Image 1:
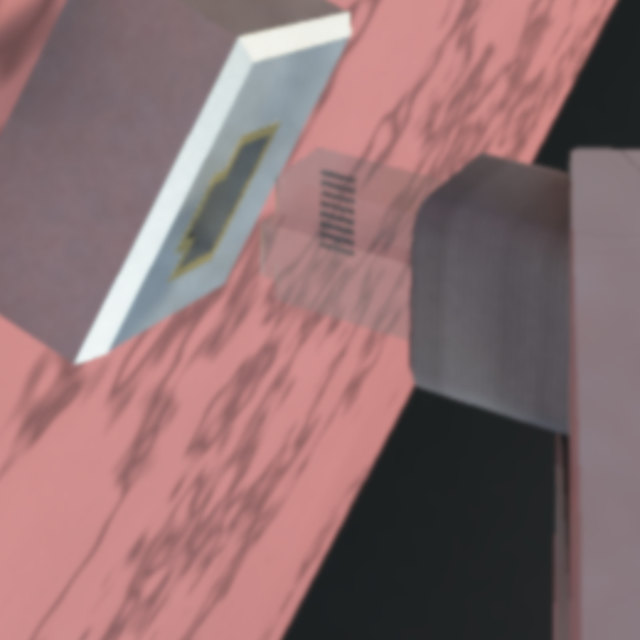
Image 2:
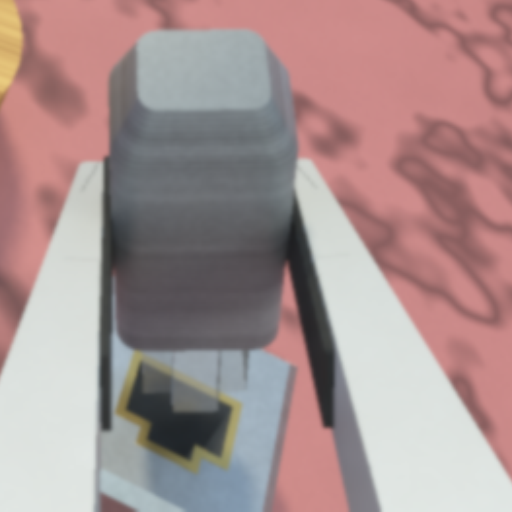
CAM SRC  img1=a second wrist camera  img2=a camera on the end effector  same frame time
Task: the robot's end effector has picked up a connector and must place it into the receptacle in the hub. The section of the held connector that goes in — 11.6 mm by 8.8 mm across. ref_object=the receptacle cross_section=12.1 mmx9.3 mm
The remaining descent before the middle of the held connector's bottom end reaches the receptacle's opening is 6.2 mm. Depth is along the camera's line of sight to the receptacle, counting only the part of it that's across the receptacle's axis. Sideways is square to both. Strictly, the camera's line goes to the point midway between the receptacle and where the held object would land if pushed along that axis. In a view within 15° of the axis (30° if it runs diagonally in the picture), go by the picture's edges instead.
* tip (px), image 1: (295, 221)
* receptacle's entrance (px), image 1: (226, 199)
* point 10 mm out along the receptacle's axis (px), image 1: (321, 258)
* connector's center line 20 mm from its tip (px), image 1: (500, 280)
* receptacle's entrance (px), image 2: (179, 408)
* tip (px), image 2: (192, 365)
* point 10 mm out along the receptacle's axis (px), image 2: (212, 359)
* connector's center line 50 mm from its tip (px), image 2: (201, 86)
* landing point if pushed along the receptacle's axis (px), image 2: (173, 395)
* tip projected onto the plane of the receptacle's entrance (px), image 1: (237, 185)
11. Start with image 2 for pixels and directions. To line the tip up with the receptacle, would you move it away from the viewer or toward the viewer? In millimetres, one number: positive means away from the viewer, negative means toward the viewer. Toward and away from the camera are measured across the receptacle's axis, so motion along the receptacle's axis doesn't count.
-1
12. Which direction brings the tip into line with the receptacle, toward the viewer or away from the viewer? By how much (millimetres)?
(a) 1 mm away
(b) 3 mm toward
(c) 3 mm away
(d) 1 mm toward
d
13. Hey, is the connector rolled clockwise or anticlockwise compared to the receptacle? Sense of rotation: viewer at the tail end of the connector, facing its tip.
anticlockwise
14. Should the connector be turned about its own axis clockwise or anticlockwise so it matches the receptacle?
clockwise
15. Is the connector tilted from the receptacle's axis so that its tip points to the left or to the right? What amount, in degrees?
right, 14.5 degrees
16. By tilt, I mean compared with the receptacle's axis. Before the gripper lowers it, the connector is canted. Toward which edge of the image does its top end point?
Left
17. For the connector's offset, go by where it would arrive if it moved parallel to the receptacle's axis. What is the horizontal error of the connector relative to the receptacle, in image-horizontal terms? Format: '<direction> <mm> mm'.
left 1 mm
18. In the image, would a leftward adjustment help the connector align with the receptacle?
No
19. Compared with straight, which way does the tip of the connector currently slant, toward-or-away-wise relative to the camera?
Away from the camera
